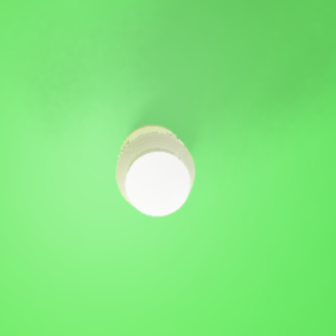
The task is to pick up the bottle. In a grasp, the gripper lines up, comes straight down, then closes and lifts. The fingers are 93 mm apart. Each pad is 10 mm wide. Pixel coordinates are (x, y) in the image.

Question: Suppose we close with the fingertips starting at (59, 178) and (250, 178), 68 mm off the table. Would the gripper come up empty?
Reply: No
